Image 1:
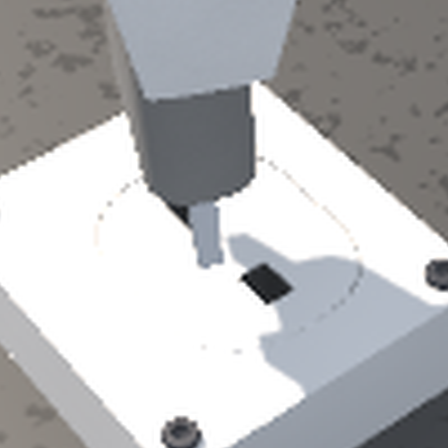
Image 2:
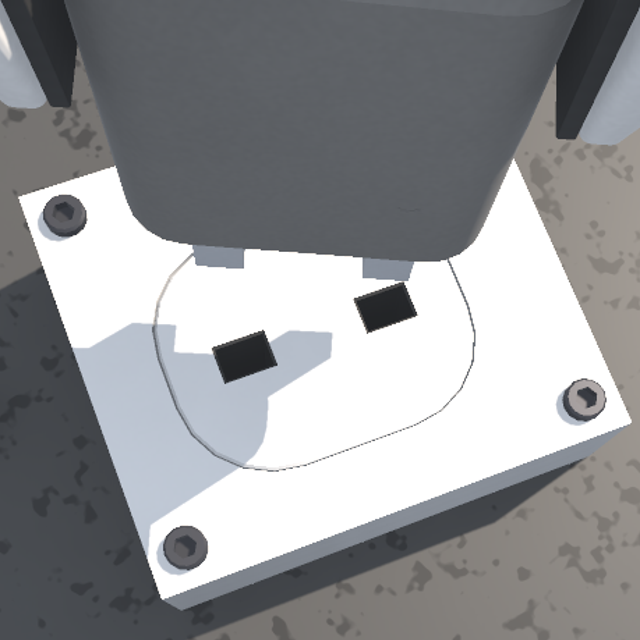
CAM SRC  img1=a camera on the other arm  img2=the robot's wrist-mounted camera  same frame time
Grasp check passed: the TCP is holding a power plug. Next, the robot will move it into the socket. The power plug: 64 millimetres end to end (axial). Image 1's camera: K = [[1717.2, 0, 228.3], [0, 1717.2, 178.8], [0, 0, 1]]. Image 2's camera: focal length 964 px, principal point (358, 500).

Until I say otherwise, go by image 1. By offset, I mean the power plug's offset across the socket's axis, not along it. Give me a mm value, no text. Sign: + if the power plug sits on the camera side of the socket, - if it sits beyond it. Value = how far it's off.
3

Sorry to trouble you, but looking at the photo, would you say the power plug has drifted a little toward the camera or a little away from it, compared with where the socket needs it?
toward

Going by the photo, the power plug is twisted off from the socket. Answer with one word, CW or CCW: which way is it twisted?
CW

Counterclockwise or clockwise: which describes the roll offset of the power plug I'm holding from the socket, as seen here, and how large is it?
Clockwise, 24°.

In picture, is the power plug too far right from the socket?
No

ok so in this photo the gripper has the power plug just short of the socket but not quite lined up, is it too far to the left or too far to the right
too far to the left

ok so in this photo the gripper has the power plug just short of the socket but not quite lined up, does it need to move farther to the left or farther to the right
farther to the right
